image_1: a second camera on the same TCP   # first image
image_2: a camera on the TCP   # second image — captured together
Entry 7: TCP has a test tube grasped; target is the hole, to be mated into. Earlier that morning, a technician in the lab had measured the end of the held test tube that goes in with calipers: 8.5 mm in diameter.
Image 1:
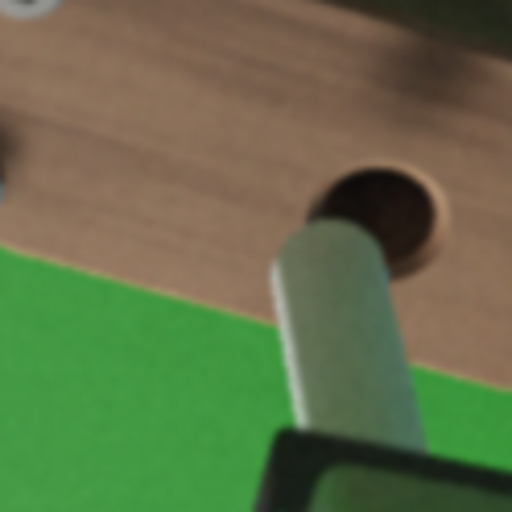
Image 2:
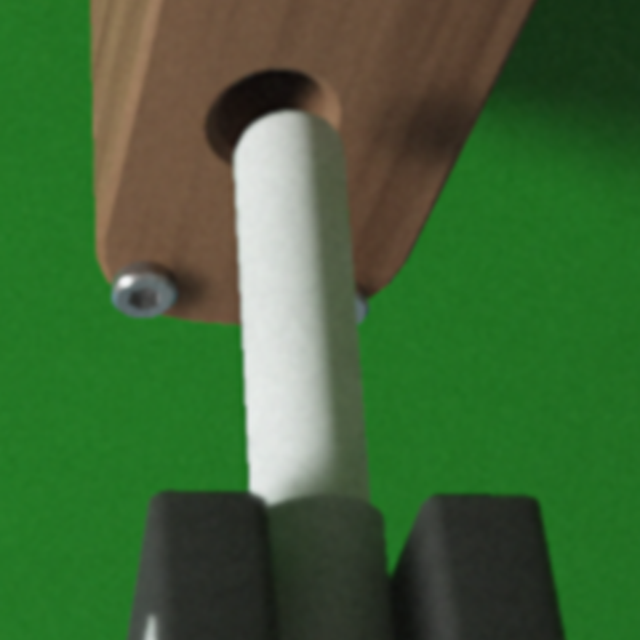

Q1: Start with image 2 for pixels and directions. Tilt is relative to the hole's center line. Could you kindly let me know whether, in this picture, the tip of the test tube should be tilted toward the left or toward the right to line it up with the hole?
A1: The tip should be tilted toward the left.
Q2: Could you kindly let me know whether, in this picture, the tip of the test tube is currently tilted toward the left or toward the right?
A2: The tip is tilted toward the right.
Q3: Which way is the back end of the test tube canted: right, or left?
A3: It's canted left.
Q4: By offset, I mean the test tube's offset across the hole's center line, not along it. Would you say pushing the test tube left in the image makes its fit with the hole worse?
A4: No
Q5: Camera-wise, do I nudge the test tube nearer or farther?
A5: farther
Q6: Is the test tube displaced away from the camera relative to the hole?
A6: No
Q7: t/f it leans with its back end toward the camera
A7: false
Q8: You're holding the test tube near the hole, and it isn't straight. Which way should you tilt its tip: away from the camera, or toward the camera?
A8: away
